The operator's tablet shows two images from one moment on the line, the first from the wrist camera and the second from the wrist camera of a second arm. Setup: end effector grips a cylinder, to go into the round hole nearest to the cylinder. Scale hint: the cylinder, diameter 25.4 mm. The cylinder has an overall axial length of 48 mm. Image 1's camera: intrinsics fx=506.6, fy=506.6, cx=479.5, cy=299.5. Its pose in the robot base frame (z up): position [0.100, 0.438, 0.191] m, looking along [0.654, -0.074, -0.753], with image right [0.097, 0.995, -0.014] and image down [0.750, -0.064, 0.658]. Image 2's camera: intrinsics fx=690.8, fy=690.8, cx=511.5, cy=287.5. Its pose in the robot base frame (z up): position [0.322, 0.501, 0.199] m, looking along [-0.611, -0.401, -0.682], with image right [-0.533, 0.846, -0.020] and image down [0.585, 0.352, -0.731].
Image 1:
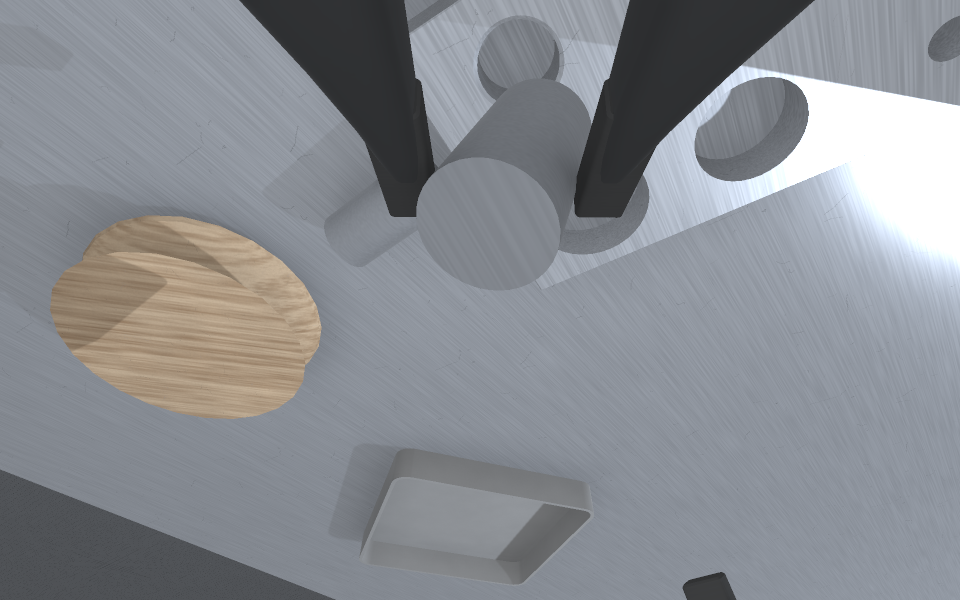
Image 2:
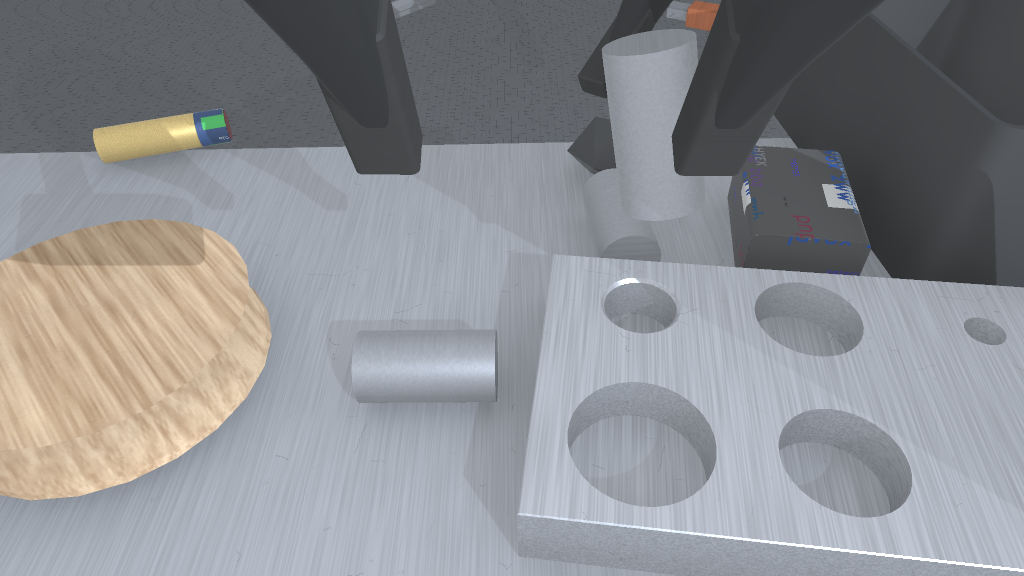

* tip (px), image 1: [538, 133]
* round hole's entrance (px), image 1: [518, 66]
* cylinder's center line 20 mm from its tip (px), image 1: [521, 165]
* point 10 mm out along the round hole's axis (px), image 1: [519, 76]
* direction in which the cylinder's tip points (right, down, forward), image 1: [0.28, -0.59, 0.76]
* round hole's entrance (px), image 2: [640, 304]
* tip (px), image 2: [662, 201]
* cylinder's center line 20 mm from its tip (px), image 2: [657, 139]
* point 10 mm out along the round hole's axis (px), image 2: [643, 283]
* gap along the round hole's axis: 47.2 mm
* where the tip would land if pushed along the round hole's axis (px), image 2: [645, 310]
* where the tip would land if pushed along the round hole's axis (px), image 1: [527, 71]
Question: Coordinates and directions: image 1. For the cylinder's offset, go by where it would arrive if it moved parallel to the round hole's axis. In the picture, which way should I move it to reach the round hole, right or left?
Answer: left
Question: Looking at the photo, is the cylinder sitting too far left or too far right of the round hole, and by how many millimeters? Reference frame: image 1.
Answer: Too far right, 2.5 mm
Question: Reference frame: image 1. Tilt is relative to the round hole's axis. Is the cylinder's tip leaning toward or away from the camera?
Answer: It's leaning away from the camera.
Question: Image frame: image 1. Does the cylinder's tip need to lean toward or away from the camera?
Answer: It needs to lean toward the camera.
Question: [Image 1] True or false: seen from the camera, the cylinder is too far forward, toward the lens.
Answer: False
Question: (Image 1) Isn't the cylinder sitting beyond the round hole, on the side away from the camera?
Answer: Yes
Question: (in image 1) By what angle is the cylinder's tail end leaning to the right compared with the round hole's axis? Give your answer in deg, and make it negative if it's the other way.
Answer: -14
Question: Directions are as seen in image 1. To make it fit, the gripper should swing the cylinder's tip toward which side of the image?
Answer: Left
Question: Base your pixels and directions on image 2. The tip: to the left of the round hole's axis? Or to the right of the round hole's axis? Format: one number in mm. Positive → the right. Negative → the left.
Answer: 2.0
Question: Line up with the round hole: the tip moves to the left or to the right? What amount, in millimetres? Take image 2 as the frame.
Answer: 2.0 mm left
